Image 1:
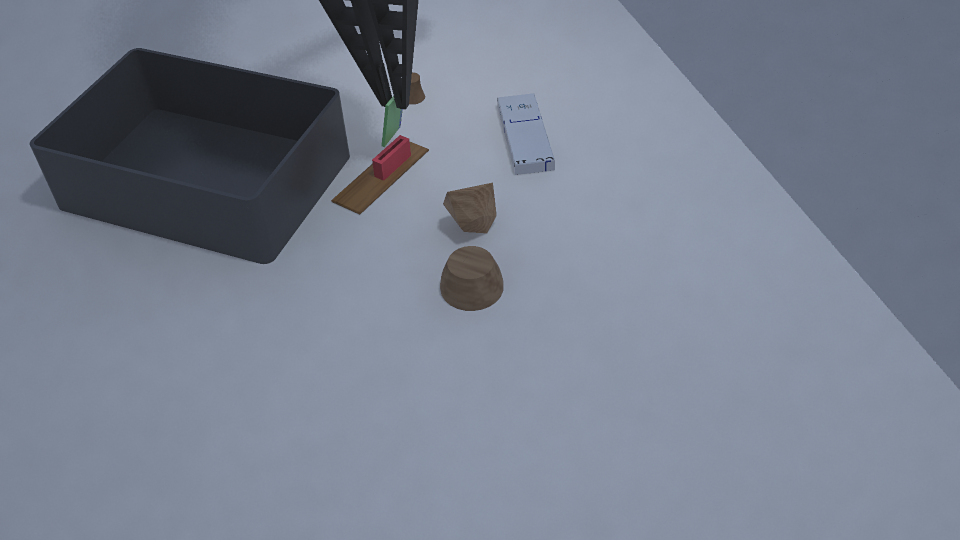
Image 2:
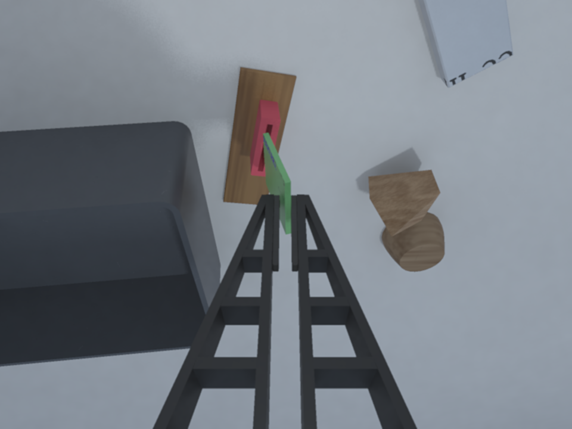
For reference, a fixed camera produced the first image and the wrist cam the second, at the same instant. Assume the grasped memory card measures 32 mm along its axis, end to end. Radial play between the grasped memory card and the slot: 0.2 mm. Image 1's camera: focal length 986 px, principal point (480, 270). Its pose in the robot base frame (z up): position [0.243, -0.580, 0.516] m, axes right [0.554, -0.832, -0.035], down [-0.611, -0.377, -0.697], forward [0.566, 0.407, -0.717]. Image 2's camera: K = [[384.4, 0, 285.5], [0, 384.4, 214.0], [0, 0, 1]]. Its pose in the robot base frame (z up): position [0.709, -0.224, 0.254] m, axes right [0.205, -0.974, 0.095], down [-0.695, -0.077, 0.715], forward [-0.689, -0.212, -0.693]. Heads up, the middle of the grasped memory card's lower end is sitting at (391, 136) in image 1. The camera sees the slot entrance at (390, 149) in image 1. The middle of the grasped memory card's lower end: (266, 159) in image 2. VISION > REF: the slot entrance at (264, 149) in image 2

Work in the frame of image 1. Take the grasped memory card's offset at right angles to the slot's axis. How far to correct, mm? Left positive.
1 mm

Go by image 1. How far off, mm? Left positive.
-1 mm

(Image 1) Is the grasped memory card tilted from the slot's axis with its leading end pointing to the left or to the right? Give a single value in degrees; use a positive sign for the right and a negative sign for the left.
-10

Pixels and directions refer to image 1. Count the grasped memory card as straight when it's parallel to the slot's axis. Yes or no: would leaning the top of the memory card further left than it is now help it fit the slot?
yes

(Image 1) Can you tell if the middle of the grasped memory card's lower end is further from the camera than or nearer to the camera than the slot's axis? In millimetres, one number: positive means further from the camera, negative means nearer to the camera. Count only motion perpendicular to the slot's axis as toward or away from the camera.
+1

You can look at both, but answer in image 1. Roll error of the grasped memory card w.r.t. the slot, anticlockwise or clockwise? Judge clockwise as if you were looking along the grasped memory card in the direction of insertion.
anticlockwise

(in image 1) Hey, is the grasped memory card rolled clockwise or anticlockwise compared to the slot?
anticlockwise
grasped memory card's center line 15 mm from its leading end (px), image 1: (393, 117)
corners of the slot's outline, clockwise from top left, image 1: (377, 159), (400, 138), (403, 139), (380, 160)
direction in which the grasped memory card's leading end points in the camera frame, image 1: [-0.15, 0.69, 0.71]
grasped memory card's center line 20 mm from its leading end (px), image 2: (279, 188)
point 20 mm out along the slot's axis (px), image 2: (267, 180)
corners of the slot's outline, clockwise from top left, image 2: (267, 124), (273, 124), (263, 171), (257, 171)
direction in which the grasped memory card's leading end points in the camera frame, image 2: [-0.26, -0.65, 0.72]
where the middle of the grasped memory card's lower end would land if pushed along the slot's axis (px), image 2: (265, 145)
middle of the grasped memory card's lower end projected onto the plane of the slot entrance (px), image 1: (392, 147)
